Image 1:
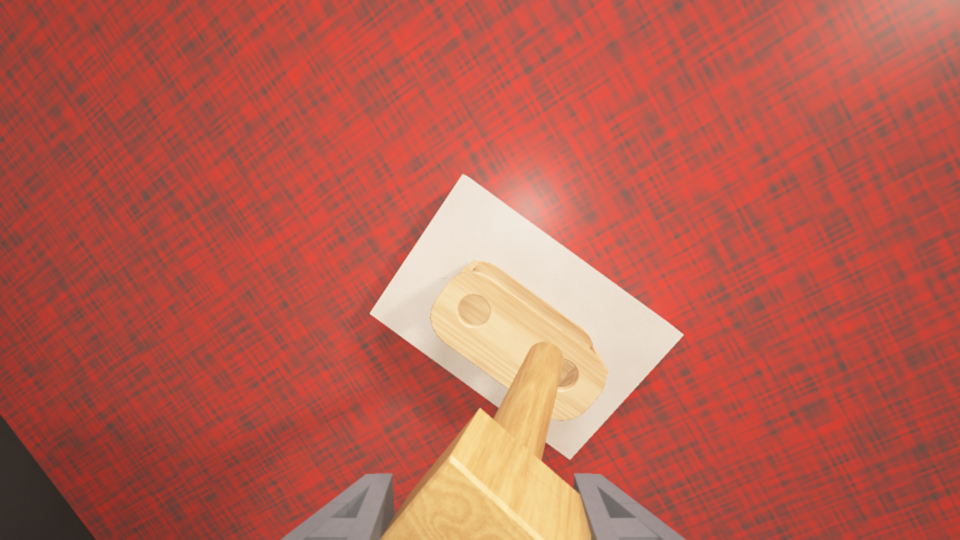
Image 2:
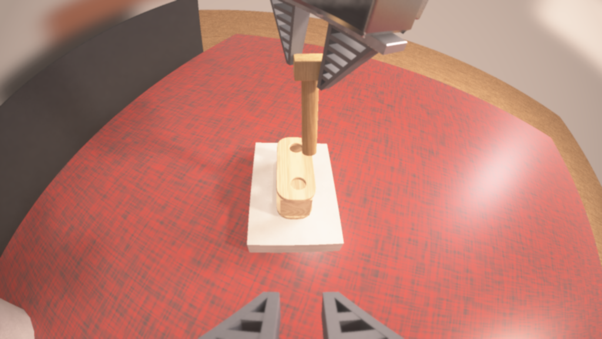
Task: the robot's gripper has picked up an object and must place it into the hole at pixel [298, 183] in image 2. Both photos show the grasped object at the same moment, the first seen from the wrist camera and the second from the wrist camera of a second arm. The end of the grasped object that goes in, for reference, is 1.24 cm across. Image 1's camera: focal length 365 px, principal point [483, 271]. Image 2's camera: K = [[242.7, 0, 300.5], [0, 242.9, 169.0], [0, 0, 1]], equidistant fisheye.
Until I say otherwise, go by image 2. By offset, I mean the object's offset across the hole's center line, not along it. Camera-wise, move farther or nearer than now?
Nearer

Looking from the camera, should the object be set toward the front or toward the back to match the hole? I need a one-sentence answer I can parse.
It should be set toward the front.

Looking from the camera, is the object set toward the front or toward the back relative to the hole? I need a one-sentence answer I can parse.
It is set toward the back.

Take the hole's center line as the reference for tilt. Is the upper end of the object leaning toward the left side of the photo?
Yes

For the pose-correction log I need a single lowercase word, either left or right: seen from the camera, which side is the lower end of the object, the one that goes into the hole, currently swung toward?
right

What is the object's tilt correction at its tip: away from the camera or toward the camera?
The tip needs 8.5° away from the camera.

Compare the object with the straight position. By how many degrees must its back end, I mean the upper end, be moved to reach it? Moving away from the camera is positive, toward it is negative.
-8.5°

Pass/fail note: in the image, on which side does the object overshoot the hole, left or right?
Right

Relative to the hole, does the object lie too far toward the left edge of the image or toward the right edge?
It lies too far toward the right edge.
